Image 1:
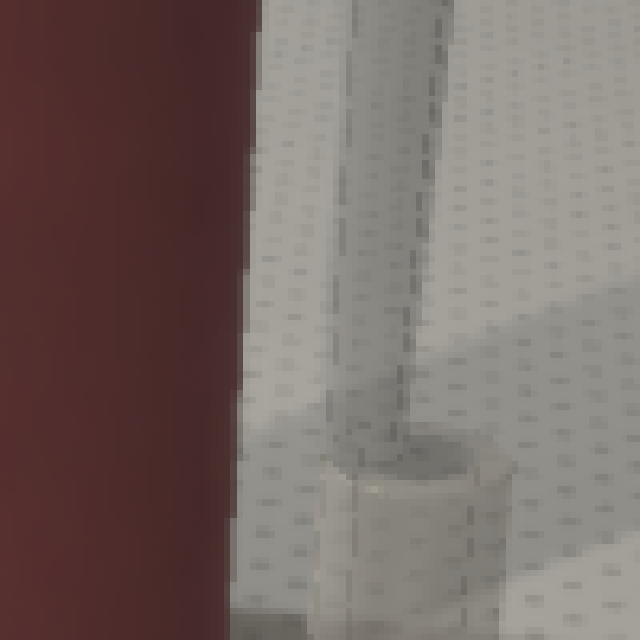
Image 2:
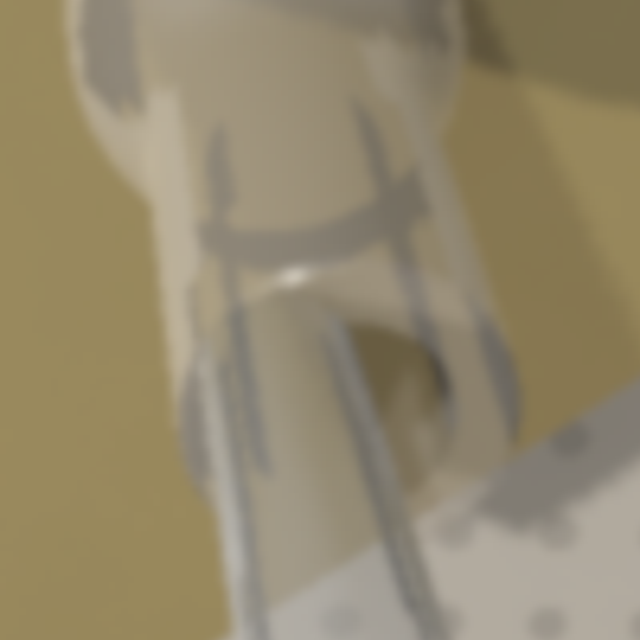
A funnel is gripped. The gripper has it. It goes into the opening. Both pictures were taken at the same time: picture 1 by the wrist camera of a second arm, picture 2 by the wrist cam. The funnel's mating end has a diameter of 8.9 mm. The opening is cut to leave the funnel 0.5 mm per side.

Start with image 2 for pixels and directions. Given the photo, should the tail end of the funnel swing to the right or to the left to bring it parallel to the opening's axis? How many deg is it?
Left, 1.3 degrees
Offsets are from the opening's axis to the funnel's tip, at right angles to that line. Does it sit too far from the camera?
No.
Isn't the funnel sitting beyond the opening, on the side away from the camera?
No
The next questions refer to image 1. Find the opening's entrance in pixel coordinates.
(417, 456)
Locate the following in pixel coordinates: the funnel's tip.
(360, 448)
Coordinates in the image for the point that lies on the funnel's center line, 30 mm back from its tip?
(391, 89)
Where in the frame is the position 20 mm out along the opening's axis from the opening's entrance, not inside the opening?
(436, 224)
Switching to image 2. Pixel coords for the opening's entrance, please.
(351, 419)
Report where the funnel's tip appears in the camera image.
(277, 365)
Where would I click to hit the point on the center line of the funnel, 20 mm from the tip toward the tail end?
(327, 577)
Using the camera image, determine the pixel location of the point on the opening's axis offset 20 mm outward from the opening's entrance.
(400, 637)
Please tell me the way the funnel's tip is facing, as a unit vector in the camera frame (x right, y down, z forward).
[-0.18, -0.41, 0.89]
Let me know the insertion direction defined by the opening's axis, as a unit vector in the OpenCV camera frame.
[-0.16, -0.41, 0.90]
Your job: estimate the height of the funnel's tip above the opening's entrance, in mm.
0.7 mm
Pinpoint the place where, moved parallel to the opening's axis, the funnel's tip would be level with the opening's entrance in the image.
(276, 358)
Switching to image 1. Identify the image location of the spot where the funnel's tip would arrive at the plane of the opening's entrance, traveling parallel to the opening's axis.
(360, 455)
